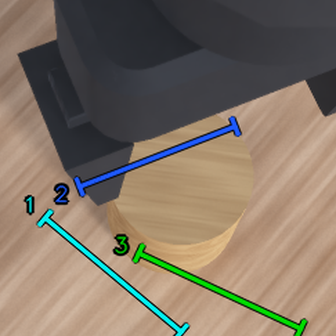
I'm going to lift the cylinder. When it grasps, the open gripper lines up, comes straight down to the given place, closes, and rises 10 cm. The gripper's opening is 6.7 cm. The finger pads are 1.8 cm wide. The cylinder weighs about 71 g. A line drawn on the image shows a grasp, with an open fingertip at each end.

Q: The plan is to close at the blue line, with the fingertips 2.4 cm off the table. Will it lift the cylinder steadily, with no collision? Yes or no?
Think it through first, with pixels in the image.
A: Open fingertips: (79, 186) and (235, 126)
Way in: clear.
The fingers overlap it by 2.9 cm from their tips.
Width at the pads: 5.1 cm
Once gripped, the pads press on it about 15° from head-on.
Weight: about 71 g
Center of mass: (175, 192), 1.8 cm horizontally from the middle of where it's gripped
The pads can hold that.
Answer: Yes
